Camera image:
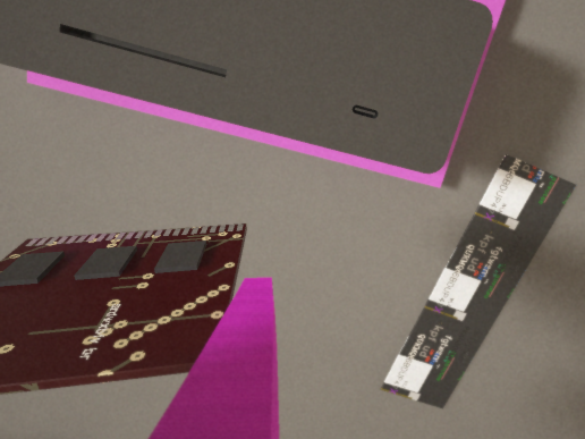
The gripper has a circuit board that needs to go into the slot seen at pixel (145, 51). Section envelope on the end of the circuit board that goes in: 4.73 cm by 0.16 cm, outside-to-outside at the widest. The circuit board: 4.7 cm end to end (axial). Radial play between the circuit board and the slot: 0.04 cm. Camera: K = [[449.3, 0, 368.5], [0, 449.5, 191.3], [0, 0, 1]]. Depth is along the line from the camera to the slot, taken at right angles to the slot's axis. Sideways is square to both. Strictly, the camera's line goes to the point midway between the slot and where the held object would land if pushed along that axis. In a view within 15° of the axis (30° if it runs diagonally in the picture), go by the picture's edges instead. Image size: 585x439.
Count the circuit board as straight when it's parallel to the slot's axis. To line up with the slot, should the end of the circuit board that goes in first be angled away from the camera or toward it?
toward
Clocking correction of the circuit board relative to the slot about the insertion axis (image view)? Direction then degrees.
CW 16 deg
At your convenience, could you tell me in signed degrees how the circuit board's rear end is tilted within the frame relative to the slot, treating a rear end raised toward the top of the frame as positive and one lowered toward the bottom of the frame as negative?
-4°
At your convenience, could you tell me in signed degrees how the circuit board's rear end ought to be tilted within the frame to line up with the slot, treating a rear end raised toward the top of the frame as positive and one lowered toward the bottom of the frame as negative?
+4°
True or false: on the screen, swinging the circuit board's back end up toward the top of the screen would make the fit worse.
False
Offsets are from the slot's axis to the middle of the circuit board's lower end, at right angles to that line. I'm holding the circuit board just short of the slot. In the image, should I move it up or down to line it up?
up
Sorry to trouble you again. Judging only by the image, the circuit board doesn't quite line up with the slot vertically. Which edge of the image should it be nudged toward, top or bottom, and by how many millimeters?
Top, 40.1 mm
